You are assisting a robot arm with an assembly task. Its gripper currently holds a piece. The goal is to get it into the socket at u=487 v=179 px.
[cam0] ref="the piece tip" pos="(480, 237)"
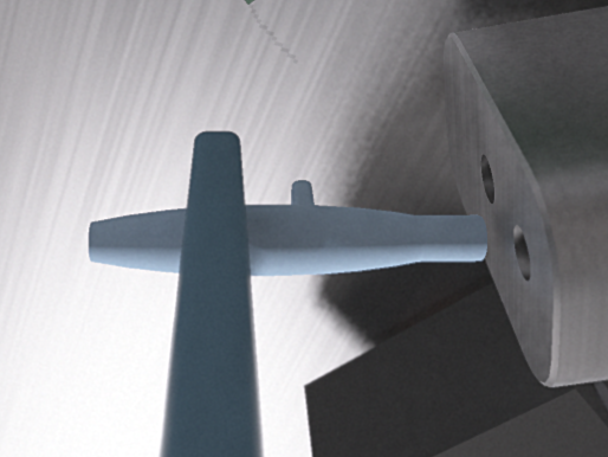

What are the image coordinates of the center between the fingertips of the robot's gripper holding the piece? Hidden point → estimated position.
(218, 222)
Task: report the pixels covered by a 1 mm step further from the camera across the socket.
2.1
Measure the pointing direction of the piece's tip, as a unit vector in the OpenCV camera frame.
[1.00, -0.01, 0.02]
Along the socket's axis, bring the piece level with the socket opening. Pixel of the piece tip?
(493, 235)
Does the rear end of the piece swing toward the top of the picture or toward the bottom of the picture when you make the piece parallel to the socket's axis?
Down
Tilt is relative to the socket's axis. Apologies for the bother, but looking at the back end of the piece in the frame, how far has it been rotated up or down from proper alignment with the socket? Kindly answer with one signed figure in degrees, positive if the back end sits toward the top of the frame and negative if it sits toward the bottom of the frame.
+8°
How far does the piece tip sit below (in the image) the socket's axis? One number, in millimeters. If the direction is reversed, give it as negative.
6
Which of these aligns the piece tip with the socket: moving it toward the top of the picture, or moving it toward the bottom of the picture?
Up
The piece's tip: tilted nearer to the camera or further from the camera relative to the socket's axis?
Further
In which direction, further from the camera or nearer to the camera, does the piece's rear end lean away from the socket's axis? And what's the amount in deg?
Nearer, 6 degrees
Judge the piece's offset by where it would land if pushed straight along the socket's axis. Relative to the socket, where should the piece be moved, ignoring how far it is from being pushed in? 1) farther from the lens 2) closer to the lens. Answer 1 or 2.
2
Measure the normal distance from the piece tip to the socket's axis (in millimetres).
6 mm
